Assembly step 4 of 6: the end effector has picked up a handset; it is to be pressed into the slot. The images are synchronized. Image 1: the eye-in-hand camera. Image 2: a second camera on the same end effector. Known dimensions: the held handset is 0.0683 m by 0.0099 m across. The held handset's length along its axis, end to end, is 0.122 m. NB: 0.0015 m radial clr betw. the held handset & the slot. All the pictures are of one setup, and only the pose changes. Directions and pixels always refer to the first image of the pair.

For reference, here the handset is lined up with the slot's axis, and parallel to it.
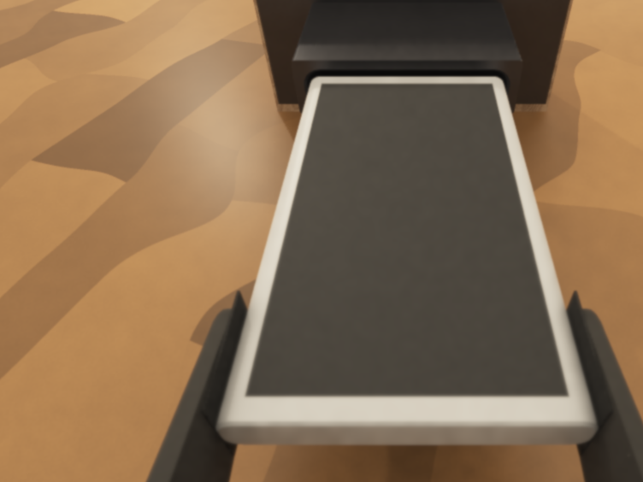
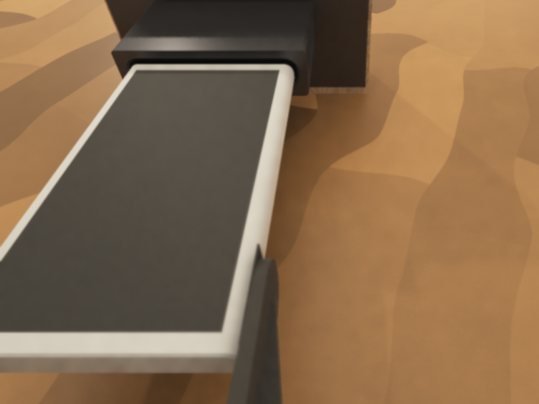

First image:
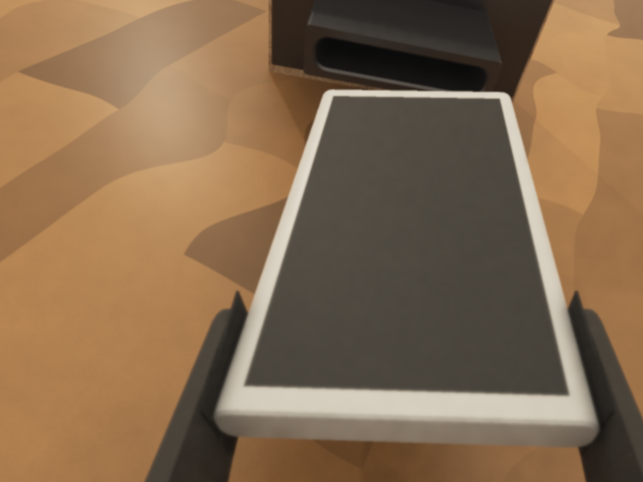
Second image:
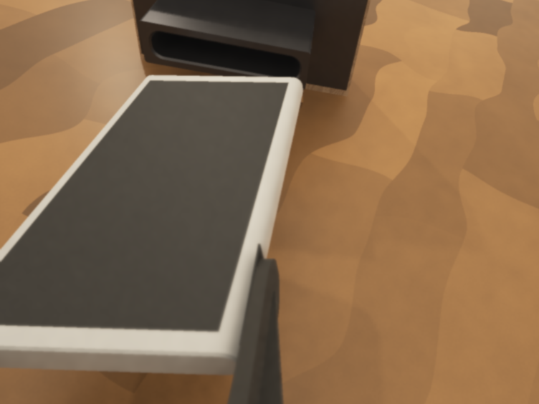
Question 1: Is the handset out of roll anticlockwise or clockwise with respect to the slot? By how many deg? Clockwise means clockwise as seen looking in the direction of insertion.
anticlockwise, 11.5 degrees
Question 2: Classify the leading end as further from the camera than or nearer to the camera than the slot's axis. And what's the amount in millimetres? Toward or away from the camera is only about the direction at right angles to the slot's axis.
nearer, 2.0 mm
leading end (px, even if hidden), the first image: x=416, y=103
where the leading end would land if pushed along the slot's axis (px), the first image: x=415, y=64
